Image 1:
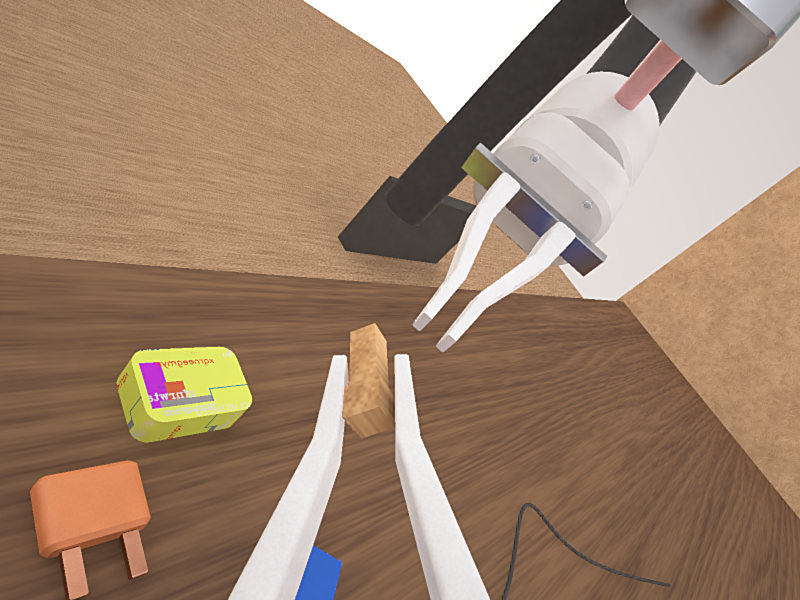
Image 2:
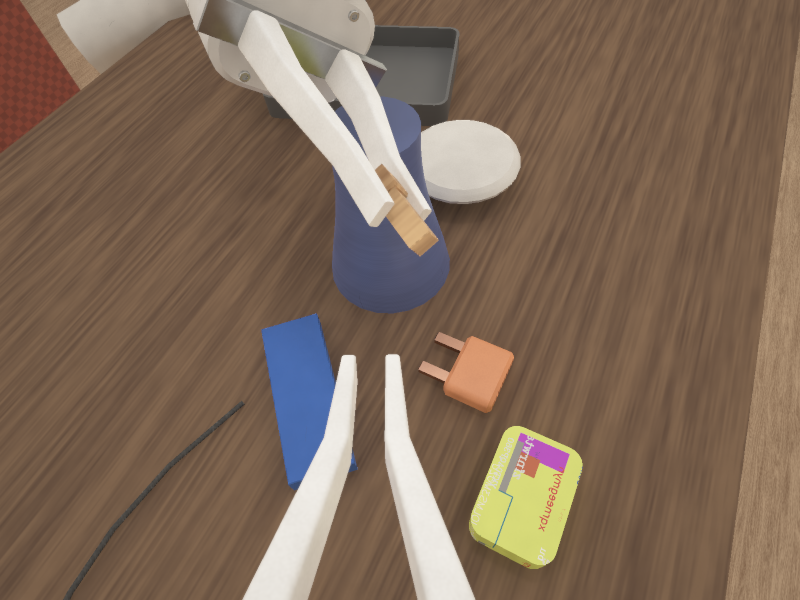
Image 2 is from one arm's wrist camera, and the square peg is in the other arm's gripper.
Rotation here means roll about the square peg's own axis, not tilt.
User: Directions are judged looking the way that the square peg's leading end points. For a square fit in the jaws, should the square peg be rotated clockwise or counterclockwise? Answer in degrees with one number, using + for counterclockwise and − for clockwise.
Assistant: -23
